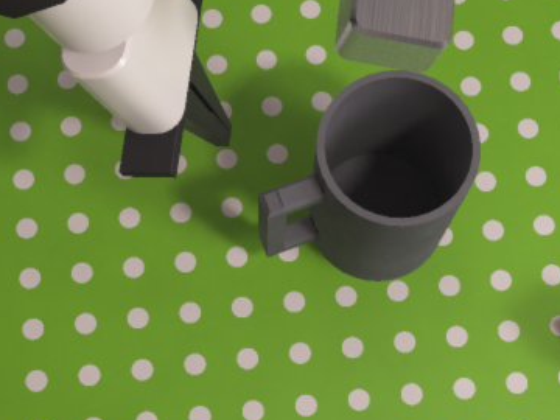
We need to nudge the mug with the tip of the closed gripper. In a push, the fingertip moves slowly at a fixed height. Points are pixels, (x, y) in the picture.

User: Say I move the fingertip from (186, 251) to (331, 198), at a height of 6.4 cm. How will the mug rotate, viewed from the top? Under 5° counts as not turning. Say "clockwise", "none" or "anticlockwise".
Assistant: none
